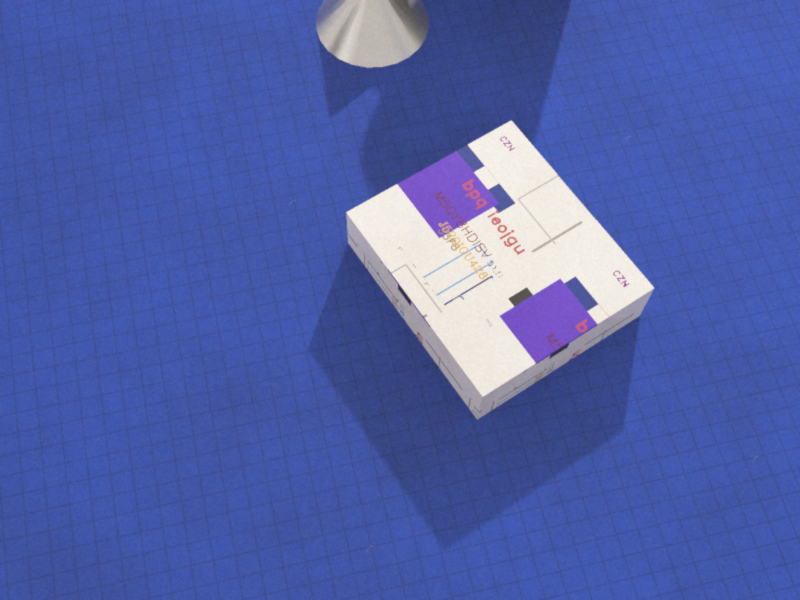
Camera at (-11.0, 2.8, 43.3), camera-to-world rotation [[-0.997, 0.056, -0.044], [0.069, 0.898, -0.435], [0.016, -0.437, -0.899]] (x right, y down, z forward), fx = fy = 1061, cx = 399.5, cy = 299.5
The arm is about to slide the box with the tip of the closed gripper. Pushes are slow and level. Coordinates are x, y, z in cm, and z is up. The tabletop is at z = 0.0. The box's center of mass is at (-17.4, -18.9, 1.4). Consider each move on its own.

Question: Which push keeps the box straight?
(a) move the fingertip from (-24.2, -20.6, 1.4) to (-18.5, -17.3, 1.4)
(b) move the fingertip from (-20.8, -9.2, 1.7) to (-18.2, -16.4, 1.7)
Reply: (b)
